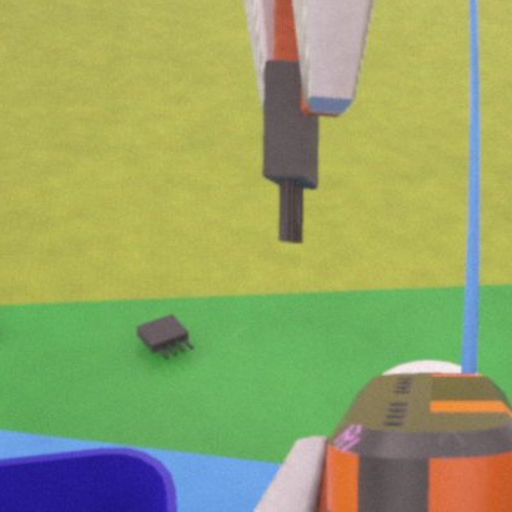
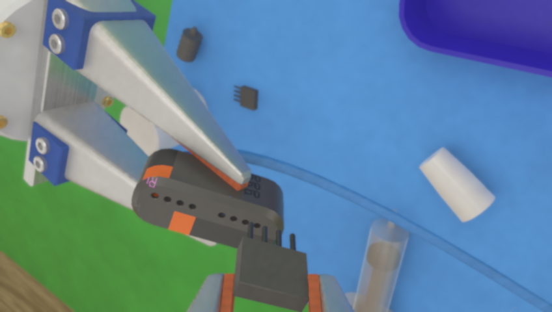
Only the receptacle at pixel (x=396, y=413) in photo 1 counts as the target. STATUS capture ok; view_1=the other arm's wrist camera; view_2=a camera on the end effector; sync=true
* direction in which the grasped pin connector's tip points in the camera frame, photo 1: [-0.01, 1.00, -0.06]
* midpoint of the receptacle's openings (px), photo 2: (173, 201)
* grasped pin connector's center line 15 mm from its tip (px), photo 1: (293, 118)
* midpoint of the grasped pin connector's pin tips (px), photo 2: (271, 229)
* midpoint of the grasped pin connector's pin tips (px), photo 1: (291, 242)
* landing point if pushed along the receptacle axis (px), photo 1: (289, 379)
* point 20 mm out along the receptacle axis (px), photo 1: (398, 197)
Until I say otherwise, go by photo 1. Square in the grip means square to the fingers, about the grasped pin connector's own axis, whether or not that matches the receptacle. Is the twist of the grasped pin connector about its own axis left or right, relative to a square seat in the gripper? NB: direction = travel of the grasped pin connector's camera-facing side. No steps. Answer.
left
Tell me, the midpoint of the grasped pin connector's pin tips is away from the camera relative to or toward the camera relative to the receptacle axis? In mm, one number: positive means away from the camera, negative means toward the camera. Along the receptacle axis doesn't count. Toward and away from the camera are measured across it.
+24.9
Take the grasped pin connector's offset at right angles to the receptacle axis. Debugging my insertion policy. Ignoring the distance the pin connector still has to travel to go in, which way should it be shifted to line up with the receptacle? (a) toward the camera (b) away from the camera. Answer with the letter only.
a
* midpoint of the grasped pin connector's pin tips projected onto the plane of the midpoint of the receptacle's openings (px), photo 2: (272, 189)
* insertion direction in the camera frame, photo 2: [0.00, -0.54, 0.84]
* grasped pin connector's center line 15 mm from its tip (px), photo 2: (271, 277)
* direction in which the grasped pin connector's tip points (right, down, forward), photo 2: [0.00, -0.54, 0.84]
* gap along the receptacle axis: 16.3 mm
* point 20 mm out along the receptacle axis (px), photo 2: (157, 254)
